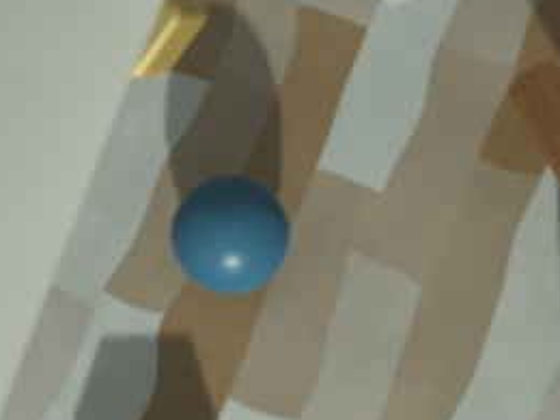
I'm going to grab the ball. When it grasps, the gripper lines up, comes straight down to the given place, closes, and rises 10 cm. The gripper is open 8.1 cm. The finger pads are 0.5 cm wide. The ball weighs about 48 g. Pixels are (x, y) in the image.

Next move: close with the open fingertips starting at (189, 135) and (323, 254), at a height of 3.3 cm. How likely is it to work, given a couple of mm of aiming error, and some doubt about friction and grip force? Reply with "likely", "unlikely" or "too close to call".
unlikely
